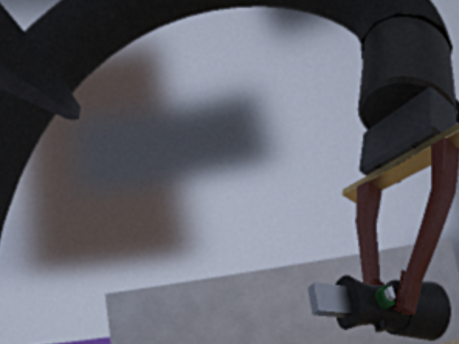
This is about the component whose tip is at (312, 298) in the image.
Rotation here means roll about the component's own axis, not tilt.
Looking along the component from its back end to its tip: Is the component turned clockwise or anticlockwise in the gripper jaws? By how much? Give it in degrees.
18° clockwise
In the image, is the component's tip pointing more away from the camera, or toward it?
Toward
